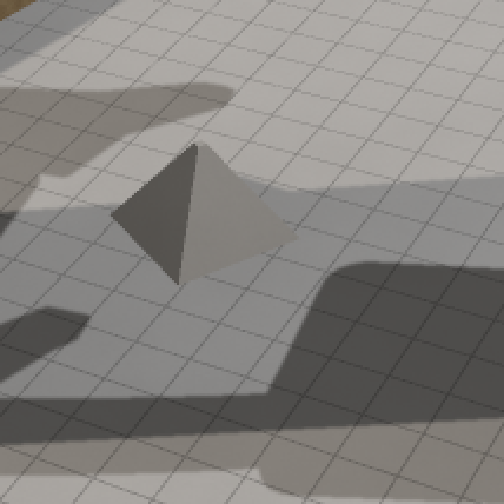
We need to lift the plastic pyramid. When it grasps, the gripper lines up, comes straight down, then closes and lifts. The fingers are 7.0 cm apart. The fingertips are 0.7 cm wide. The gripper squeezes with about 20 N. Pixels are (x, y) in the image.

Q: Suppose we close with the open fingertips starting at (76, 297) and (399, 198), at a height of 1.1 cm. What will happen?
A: The fingers miss it, and close on air.
